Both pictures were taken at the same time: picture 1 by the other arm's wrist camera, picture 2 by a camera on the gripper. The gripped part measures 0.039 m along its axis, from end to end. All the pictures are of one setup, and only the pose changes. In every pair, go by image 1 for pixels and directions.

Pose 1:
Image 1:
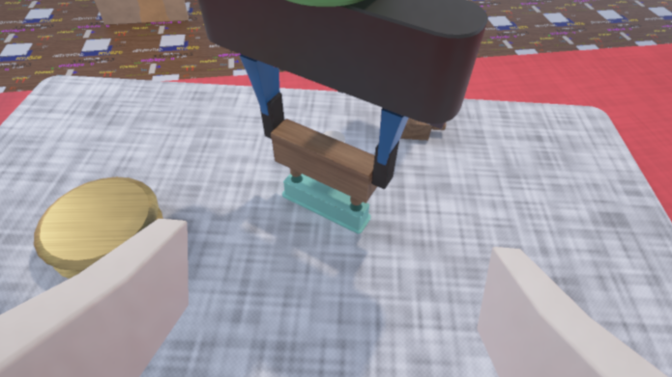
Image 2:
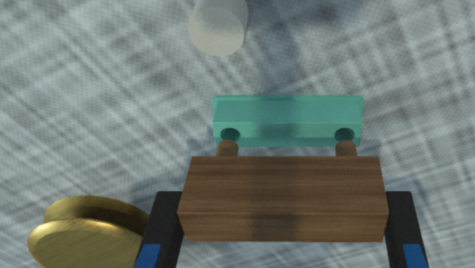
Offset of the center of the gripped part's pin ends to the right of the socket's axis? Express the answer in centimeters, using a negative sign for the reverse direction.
0.00
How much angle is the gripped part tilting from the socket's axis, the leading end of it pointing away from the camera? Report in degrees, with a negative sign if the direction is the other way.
0
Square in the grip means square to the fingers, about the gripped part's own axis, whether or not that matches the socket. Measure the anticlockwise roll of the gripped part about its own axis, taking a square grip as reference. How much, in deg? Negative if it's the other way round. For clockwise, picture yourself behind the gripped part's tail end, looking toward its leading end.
0
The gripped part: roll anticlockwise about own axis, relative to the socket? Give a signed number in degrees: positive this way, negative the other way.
0
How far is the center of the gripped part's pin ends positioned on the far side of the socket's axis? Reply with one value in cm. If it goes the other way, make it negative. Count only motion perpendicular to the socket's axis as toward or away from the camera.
-0.01
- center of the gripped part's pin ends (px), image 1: [325, 186]
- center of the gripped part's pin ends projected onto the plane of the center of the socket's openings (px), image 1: [325, 192]
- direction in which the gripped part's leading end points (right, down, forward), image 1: [-0.03, 0.68, 0.74]
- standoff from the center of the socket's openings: 0.65 cm

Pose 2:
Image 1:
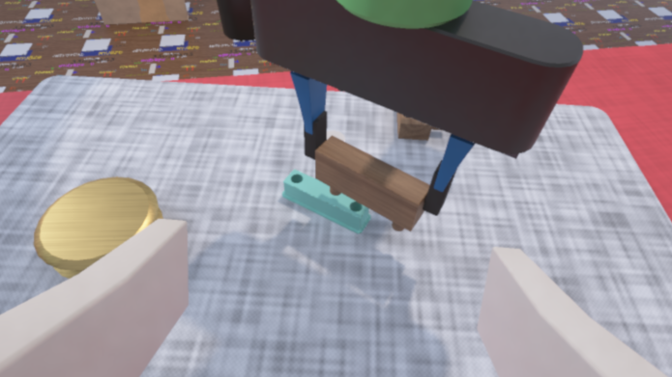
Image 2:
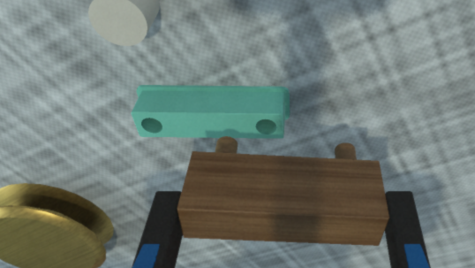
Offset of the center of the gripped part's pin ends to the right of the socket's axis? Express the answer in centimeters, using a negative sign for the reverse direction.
2.76
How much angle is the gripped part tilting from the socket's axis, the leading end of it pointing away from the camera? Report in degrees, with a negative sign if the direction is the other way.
0
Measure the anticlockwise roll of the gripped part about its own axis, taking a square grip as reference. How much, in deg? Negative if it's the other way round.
-4
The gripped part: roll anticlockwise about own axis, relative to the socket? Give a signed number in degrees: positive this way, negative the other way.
-4
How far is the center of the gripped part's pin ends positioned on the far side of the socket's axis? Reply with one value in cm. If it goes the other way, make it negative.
-1.78
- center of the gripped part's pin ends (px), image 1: [366, 208]
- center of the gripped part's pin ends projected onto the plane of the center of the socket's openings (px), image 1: [365, 215]
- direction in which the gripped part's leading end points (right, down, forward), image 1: [-0.06, 0.68, 0.73]
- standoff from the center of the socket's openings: 0.78 cm
